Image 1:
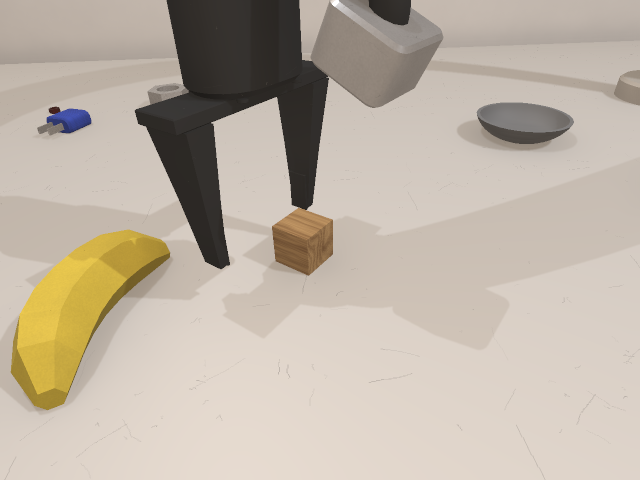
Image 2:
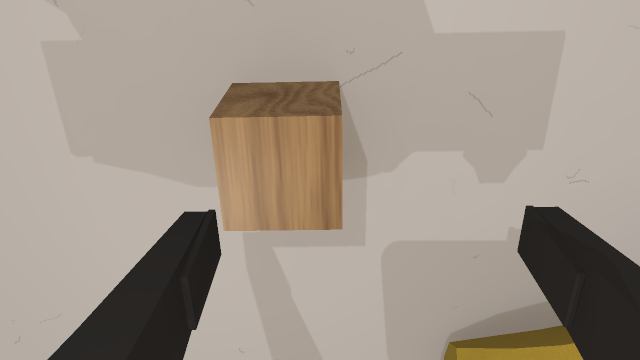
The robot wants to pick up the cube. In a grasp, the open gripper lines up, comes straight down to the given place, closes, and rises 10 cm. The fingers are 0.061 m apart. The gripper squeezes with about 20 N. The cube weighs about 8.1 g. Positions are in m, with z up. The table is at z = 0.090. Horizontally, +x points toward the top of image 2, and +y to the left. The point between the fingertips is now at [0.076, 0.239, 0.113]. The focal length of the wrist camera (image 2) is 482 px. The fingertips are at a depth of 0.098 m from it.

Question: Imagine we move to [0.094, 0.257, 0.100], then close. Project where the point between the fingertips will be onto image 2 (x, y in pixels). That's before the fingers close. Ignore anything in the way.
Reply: [285, 127]

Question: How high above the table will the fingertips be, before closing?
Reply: 0.010 m

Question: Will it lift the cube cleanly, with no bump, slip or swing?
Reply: Yes.

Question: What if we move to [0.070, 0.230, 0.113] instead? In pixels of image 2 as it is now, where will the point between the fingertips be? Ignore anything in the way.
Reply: [413, 256]
